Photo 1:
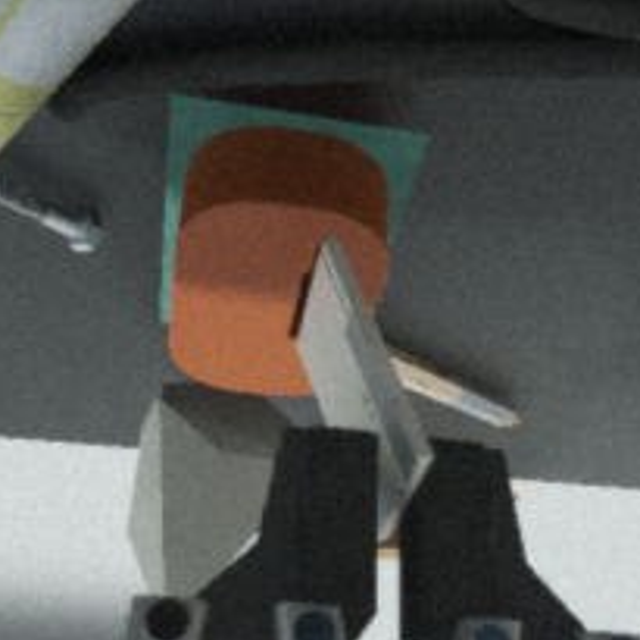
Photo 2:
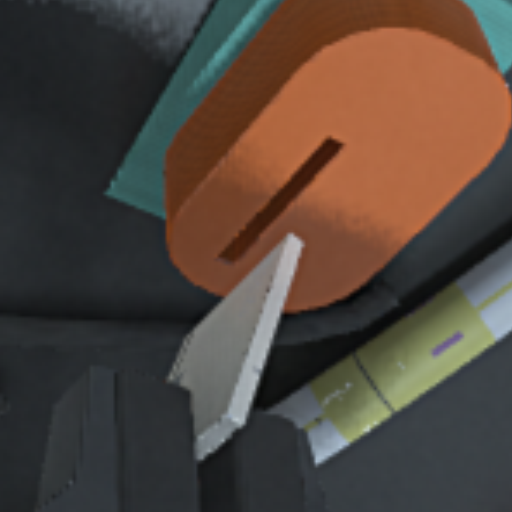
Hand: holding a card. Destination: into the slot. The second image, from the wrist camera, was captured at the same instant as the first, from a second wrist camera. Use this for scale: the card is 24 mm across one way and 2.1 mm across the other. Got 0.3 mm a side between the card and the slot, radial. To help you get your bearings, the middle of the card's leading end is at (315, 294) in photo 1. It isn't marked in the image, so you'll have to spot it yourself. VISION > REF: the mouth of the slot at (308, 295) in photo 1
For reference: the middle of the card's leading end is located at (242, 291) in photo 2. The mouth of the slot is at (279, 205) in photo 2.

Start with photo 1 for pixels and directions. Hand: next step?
Swing the card's back end 22° to the left, pivoting on its leading end. Shift the card 1.0 mm to the left and 9.8 mm away from the viewer. Then guide it straight in.
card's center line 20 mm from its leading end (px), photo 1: (366, 419)
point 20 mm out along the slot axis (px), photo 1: (301, 413)
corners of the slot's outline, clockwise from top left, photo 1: (311, 242), (331, 245), (304, 340), (288, 338)
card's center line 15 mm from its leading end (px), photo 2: (212, 368)
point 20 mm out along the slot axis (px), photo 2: (298, 328)
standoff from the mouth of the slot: 7.0 mm
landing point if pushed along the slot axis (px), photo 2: (237, 251)
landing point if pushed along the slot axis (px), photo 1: (317, 254)

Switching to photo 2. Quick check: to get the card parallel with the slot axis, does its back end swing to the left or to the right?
right

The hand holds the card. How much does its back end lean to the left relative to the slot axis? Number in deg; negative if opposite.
17

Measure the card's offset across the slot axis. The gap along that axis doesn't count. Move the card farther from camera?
No
